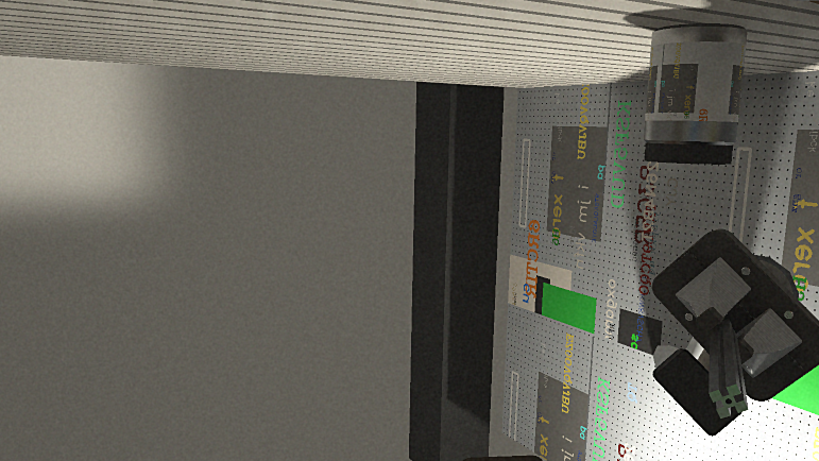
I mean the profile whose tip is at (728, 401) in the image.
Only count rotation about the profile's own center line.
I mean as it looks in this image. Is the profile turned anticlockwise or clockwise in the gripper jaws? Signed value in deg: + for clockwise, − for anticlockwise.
19
